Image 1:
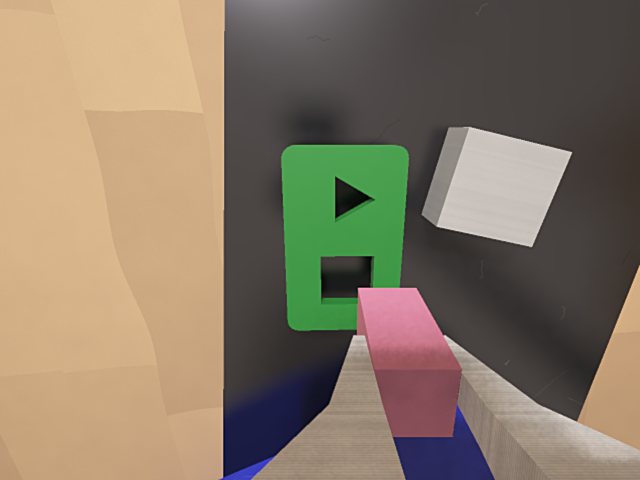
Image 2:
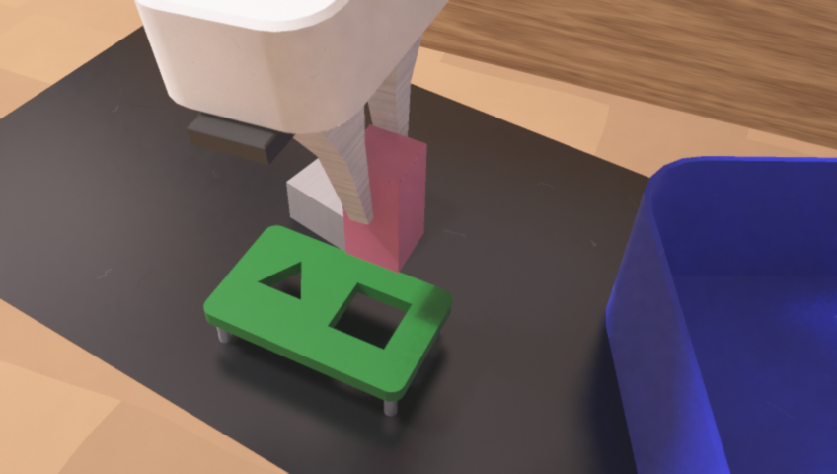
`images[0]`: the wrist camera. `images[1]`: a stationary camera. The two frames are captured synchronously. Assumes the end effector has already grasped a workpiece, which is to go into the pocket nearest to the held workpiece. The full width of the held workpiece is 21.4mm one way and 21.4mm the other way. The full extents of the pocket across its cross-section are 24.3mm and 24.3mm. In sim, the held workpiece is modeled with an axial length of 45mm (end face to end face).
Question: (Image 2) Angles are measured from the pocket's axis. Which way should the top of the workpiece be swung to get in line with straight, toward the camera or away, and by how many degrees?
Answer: Away from the camera, 1.5°
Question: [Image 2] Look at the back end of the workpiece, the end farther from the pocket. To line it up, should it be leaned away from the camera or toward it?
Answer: Away
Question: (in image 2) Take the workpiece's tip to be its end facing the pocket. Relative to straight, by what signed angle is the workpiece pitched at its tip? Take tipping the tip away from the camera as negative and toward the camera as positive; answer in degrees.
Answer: -1.5°
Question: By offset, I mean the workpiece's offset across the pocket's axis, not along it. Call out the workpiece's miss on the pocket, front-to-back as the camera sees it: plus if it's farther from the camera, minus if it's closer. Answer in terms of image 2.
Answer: +10.7 mm
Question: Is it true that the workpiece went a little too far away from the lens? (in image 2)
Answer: Yes
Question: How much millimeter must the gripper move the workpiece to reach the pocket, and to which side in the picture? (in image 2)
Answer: 5.7 mm to the left
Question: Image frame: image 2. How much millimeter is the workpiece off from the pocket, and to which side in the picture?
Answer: 5.7 mm to the right
